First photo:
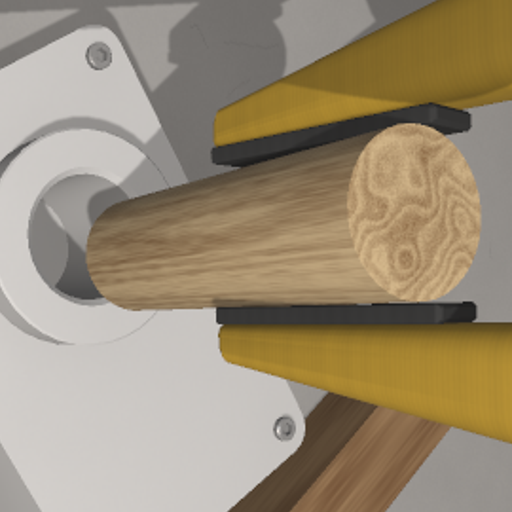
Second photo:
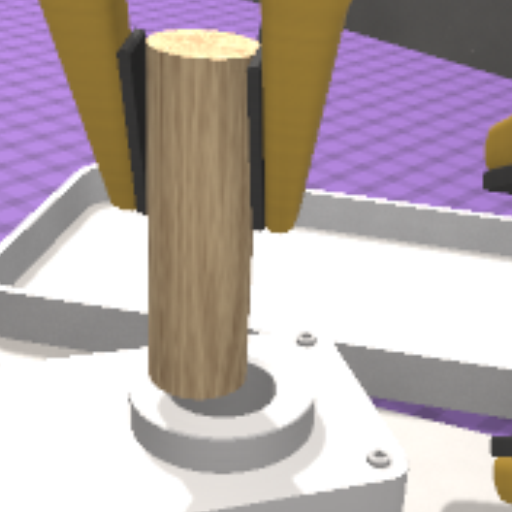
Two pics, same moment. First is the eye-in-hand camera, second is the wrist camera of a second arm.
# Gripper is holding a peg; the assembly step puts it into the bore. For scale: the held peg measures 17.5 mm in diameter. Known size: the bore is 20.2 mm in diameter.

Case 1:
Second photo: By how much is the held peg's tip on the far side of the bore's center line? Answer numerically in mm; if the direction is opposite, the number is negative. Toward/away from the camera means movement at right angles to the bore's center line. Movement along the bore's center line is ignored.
-4.2
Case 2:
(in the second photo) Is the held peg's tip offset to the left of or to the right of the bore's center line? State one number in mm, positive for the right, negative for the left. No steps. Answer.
-4.6
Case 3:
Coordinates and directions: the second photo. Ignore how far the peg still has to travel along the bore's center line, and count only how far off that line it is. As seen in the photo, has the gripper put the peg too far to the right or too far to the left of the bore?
It has put it too far to the left.
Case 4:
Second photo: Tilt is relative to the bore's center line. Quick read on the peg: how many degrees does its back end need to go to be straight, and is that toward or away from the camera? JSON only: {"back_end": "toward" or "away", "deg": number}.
{"back_end": "toward", "deg": 2}
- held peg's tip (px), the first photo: (136, 255)
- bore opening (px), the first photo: (91, 236)
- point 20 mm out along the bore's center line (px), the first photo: (158, 225)
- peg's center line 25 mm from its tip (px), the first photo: (225, 241)
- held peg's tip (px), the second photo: (197, 373)
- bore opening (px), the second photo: (223, 382)
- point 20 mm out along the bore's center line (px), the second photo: (223, 288)
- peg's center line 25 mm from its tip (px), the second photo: (200, 246)
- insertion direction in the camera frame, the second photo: [-0.07, 0.83, 0.56]
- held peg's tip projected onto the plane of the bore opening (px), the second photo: (198, 395)
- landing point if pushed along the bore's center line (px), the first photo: (120, 256)
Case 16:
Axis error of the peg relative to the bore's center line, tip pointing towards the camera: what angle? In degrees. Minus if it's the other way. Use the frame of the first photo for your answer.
-3
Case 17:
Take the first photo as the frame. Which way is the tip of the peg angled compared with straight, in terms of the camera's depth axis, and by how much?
Away from the camera, 3°
